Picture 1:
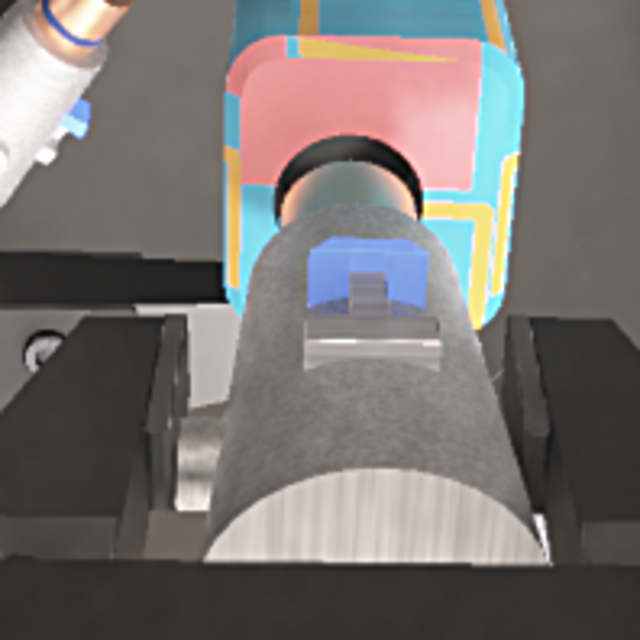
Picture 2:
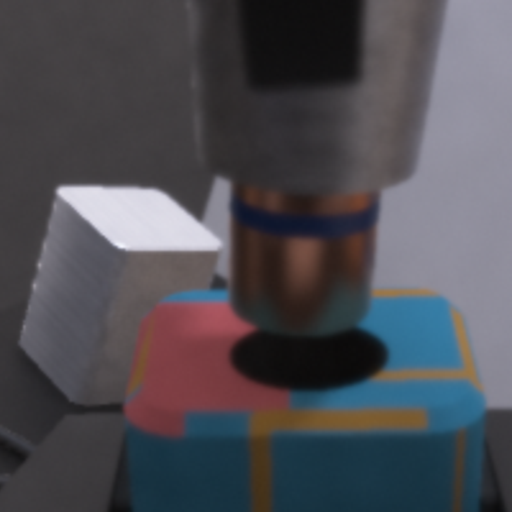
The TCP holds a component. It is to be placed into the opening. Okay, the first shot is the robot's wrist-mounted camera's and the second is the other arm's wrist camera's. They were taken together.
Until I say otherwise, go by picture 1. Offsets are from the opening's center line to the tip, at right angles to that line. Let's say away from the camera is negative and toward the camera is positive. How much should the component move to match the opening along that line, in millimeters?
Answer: -1 mm
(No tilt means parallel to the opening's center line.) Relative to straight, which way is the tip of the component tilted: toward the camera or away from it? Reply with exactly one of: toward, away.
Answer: toward
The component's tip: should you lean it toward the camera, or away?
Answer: away
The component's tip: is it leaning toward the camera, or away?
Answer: toward
